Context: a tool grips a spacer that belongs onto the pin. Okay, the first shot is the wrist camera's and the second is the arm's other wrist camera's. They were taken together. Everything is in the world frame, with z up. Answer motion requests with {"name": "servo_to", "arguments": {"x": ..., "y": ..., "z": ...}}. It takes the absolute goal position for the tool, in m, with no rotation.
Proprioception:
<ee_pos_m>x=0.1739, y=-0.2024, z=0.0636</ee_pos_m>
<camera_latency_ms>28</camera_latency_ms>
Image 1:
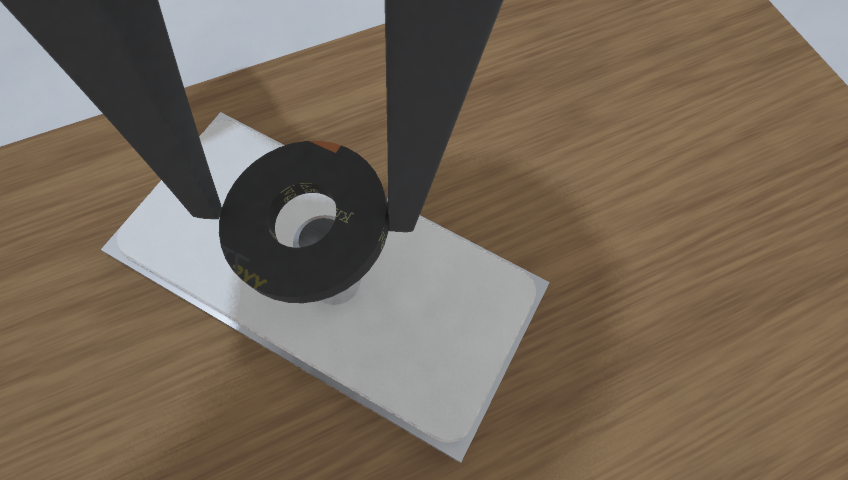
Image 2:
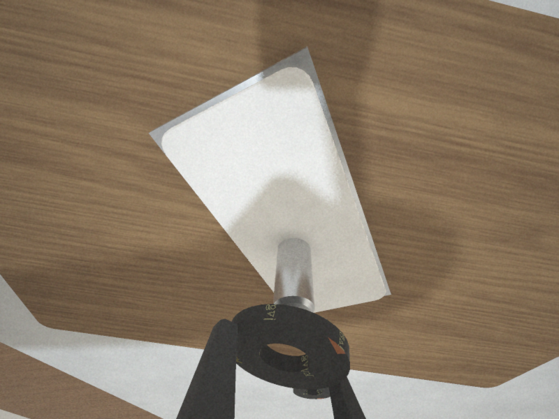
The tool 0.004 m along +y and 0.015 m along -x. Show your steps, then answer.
Now at x=0.1739, y=-0.2024, z=0.0636
Move by x=-0.0150, y=0.0040, z=0.0000
x: 0.1739 - 0.0150 = 0.1589
y: -0.2024 + 0.0040 = -0.1984
z: 0.0636 + 0.0000 = 0.0636
Final answer: {"name": "servo_to", "arguments": {"x": 0.1589, "y": -0.1984, "z": 0.0636}}
